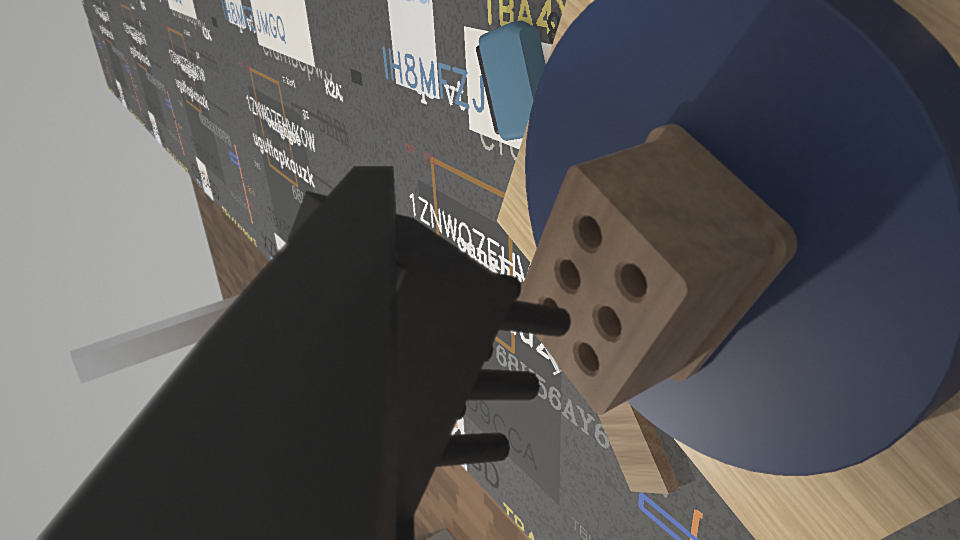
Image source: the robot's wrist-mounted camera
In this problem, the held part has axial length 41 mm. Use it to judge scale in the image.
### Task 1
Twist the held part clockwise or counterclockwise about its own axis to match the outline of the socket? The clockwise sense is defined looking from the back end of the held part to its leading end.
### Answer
clockwise

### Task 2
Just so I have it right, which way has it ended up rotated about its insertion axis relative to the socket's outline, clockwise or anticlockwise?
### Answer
Anticlockwise

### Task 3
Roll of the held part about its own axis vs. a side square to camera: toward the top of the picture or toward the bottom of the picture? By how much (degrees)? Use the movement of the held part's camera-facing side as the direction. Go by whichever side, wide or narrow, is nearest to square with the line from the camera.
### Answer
down, 28.5 degrees

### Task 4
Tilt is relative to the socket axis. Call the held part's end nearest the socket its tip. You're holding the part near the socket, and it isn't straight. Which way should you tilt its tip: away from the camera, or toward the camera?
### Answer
toward

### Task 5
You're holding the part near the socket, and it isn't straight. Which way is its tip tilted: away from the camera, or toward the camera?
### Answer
away

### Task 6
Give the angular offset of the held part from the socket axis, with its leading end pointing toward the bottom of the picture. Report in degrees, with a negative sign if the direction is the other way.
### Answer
18.5

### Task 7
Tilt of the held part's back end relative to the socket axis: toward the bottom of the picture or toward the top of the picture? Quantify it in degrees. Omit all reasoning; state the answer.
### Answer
up, 18.5 degrees
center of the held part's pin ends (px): [505, 367]
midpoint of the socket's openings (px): [586, 298]
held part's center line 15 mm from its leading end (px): [442, 363]
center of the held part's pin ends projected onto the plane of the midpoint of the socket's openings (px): [595, 324]
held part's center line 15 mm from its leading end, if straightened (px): [430, 402]
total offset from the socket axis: 0.005 m
